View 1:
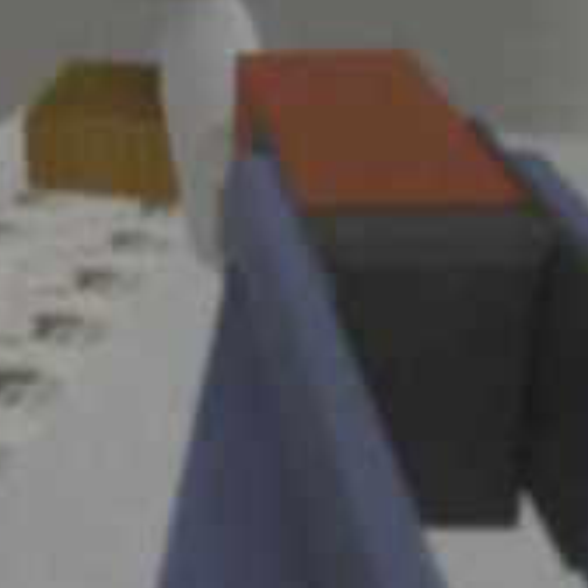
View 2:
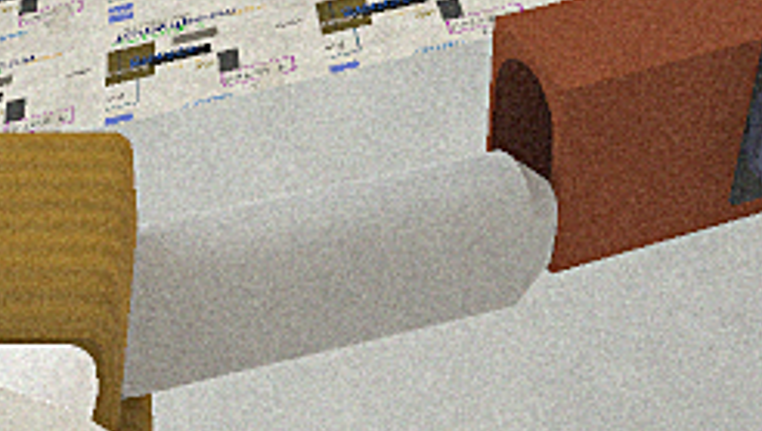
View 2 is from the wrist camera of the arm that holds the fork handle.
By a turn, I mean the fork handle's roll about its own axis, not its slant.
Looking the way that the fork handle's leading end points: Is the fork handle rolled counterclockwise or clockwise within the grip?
counterclockwise
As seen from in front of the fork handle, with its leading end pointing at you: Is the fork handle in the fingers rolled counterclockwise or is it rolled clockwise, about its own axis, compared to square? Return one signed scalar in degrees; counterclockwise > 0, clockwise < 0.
-2
